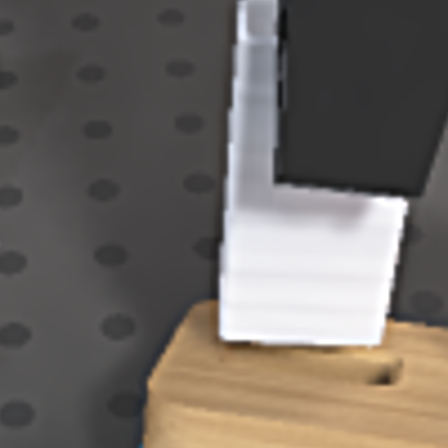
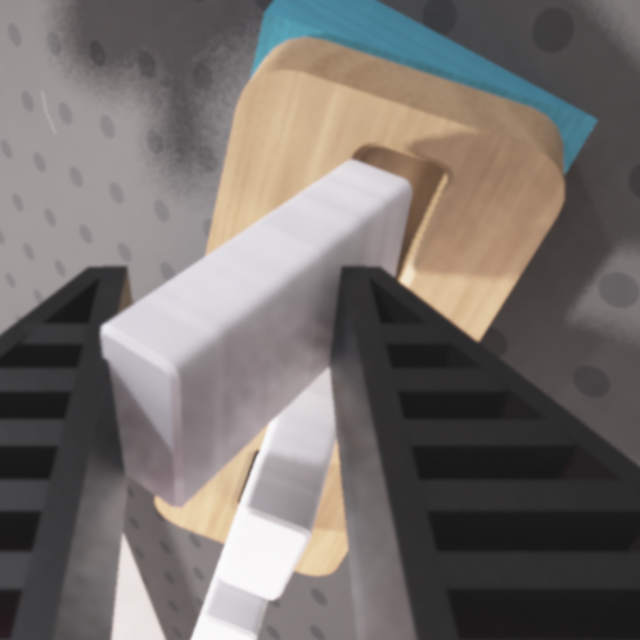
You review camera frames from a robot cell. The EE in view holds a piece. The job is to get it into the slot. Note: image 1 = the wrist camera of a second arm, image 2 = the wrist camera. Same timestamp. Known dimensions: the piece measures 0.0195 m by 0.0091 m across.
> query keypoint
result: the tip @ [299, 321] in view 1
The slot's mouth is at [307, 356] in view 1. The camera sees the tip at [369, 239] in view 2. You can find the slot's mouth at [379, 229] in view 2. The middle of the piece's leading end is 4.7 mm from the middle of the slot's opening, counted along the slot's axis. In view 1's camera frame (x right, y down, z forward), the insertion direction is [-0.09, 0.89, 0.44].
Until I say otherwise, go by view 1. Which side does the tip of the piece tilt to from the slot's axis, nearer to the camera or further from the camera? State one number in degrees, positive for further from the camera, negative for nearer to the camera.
+22

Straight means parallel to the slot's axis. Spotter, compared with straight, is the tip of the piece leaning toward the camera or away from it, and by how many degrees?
Away from the camera, 22°

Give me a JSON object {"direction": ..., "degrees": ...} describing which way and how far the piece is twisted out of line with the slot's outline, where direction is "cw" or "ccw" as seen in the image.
{"direction": "ccw", "degrees": 11}

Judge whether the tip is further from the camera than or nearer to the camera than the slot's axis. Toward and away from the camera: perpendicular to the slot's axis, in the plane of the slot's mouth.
Nearer

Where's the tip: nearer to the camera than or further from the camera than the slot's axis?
Nearer

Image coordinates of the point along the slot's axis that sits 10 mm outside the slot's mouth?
[316, 278]

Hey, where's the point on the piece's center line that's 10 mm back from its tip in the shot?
[307, 255]

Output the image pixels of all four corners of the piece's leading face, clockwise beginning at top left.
[223, 297], [372, 303], [376, 346], [223, 340]

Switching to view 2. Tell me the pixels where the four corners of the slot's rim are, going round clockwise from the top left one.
[365, 145], [452, 174], [392, 301], [318, 276]

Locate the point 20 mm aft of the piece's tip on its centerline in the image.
[271, 318]

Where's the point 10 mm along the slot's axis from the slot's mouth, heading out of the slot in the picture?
[366, 276]

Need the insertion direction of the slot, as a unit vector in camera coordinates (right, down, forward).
[0.30, -0.65, 0.70]

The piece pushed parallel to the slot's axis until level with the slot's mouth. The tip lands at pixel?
[375, 218]

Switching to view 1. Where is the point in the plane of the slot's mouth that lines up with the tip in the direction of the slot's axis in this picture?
[294, 358]
